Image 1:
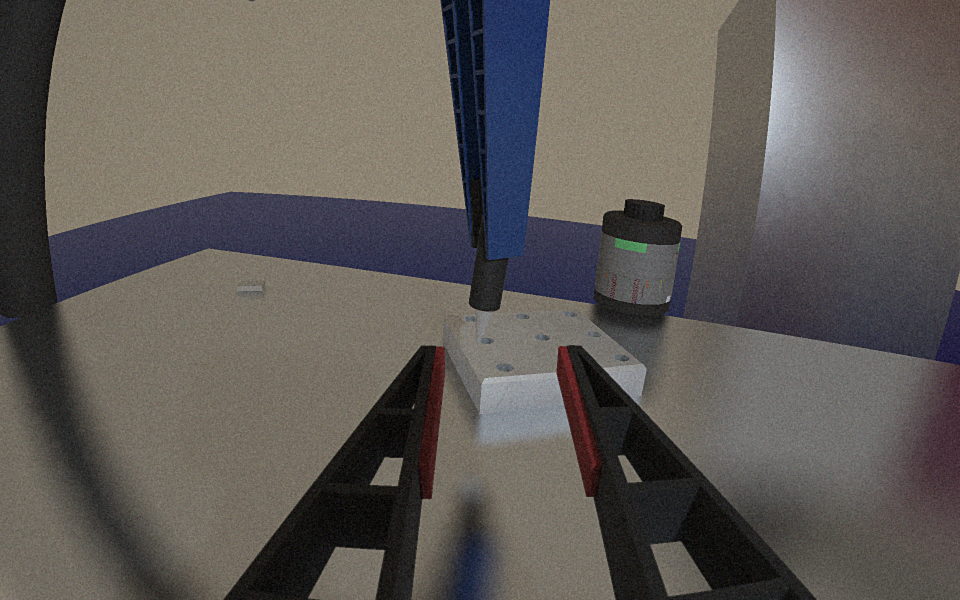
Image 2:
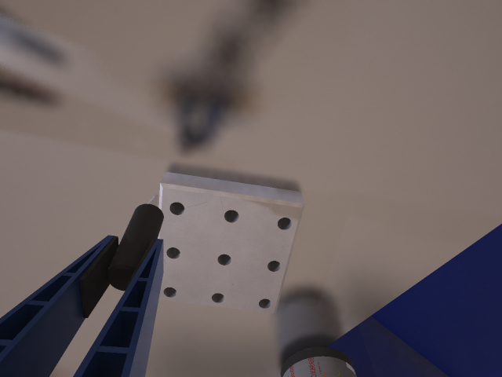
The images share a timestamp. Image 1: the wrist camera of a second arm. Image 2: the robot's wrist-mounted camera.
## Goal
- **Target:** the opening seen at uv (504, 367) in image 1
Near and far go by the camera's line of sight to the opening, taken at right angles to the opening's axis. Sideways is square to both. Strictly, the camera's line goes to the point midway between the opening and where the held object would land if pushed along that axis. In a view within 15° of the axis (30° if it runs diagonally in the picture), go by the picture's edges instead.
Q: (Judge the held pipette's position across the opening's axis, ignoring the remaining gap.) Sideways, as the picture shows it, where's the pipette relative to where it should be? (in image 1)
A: Too far left
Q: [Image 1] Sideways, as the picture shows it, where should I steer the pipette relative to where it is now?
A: Further right
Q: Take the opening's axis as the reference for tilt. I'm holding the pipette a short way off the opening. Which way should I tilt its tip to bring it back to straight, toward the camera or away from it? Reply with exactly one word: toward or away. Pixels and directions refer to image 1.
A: away
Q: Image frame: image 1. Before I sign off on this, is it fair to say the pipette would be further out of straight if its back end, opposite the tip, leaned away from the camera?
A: Yes
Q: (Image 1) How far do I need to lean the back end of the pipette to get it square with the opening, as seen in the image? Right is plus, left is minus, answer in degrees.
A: -5°
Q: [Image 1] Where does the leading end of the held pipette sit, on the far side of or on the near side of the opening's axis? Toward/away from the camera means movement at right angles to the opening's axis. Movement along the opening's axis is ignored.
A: near side
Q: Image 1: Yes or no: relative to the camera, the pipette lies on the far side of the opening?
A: No
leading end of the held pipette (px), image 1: (478, 342)
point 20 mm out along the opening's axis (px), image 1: (507, 329)
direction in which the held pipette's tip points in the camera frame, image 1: [-0.15, 0.95, 0.28]
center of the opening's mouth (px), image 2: (177, 208)
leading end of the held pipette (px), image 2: (156, 195)
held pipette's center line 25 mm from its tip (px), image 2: (145, 224)
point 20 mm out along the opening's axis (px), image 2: (170, 226)
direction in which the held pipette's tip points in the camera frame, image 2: [-0.03, -0.53, 0.85]
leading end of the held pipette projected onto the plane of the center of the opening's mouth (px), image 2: (164, 181)
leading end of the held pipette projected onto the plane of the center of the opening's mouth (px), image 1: (476, 377)
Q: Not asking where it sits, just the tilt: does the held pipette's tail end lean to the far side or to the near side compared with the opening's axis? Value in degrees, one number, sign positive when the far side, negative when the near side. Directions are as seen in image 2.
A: 5
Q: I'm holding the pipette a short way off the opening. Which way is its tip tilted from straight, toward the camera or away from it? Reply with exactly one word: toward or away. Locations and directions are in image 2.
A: toward
